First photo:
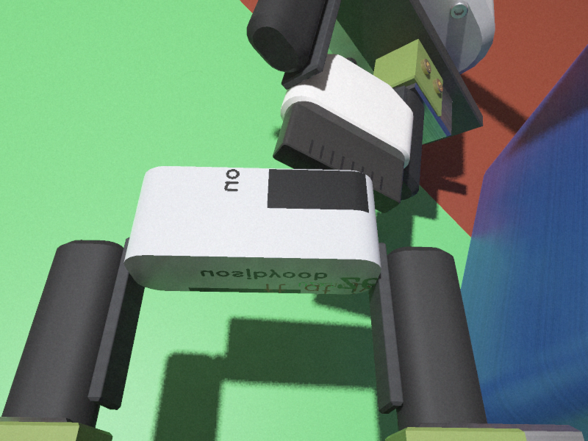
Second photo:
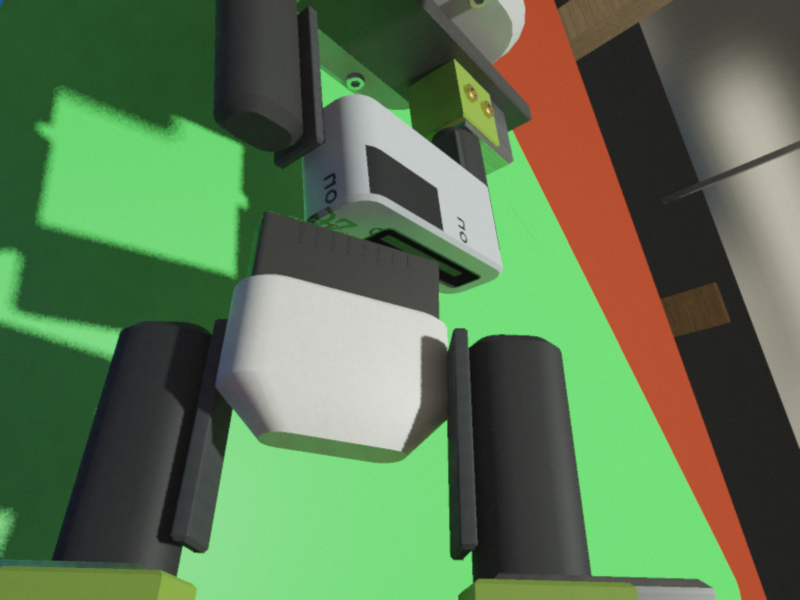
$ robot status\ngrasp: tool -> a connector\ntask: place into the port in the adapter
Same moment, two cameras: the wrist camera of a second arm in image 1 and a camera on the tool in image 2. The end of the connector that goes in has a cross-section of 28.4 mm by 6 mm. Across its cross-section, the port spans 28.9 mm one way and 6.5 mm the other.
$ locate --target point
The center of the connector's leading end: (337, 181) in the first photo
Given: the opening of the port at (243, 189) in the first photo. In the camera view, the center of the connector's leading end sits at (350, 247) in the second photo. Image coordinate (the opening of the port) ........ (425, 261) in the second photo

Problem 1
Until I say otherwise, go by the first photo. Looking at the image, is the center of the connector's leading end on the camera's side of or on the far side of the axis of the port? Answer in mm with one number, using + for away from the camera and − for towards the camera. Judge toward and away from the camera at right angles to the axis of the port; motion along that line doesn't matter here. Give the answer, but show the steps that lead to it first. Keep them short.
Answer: The first photo: leading end at (337, 181), port at (243, 189)
The second photo: leading end at (350, 247), port at (425, 261)
Let g be the gap along the axis, d the offset away from the first photo's camera, and s the offset to the right in the first photo
s ≈ 19.1 mm
In the first photo it looks 3.6 mm out along the axis: 0.82 g - 0.57 d + 0.08 s = 3.6
In the second photo it looks -3.7 mm out along the axis: 0.9 g + 0.23 d - 0.37 s = -3.7
Solving: g = 3.4 mm, d = 1.3 mm
Answer: 1.3

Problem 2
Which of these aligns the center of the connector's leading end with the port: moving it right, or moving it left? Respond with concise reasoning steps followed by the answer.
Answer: Leading end at (337, 181), port at (243, 189)
Gap along the axis ≈ 3.4 mm
Pushed straight in, it lands at (338, 194)
Its miss has a component of 95.5 px right
Scale that way ≈ 5.01 px/mm
Offset = 95.5 / 5.01 = 19.1 mm
Answer: left

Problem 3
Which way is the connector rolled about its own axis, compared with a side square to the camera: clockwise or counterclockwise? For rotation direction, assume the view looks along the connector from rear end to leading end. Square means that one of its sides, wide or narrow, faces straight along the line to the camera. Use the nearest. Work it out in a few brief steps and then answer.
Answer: Across its leading end, its midline runs from (276, 150) to (393, 209)
Square to the camera, that would run from (270, 168) to (406, 194)
So it's rolled about 26° counterclockwise
Answer: counterclockwise

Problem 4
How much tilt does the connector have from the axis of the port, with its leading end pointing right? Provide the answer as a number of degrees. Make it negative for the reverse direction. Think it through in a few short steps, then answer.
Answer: Leading end at (337, 181)
30 mm back along its center line: (356, 83)
If it were straight, that would be at (332, 80)
The difference has a component of 24.3 px right
At about 4.15 px/mm, that's 24.3 / 4.15 = 5.9 mm
Its rear end leans asin(5.9 / 30) = 11° that way, so its leading end points left
Answer: -11

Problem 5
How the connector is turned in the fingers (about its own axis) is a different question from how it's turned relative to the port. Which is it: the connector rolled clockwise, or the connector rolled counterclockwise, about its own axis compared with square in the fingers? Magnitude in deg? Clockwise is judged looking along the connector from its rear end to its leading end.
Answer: clockwise, 23°

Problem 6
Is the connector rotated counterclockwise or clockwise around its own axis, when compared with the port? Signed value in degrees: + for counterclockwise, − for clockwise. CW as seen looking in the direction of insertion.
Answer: 26

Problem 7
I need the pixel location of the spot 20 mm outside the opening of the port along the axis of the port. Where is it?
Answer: (249, 116)

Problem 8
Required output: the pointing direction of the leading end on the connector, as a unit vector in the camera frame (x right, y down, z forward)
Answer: [-0.21, 0.83, -0.52]

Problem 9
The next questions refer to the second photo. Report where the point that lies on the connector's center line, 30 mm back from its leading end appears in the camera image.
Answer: (335, 438)

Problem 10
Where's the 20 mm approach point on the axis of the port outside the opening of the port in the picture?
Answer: (439, 369)

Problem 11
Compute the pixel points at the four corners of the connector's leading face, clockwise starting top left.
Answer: (264, 208), (440, 261), (423, 280), (253, 231)

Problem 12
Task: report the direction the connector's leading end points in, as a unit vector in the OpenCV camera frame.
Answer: [0.02, -0.85, 0.52]

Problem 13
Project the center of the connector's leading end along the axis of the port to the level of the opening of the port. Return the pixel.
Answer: (348, 227)
